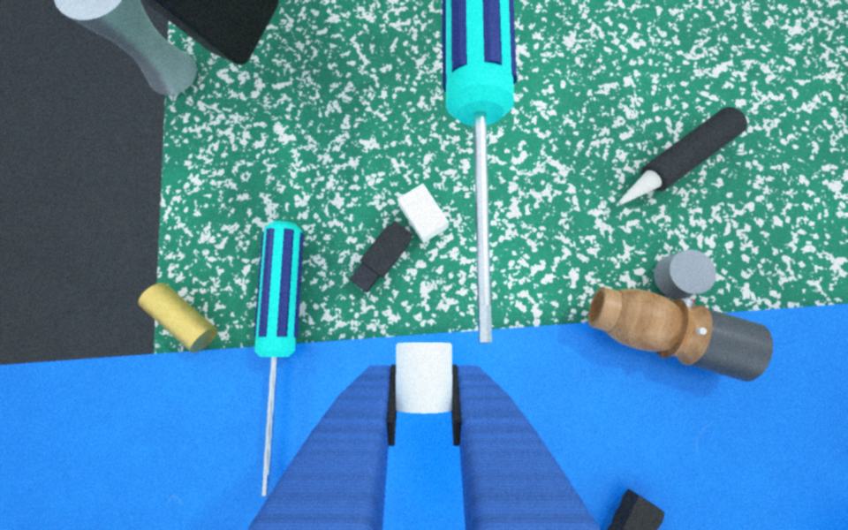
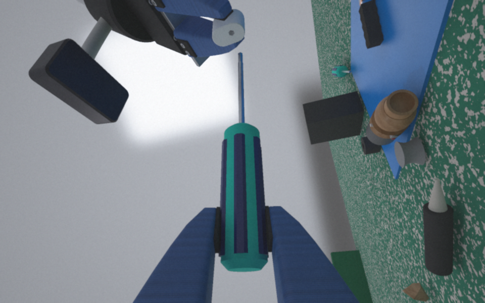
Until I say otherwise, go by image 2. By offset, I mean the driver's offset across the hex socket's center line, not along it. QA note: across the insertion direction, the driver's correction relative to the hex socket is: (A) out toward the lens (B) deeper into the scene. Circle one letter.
A
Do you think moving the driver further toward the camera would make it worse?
No
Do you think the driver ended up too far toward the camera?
No
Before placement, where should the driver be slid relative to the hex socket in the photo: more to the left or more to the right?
It should be slid more to the left.
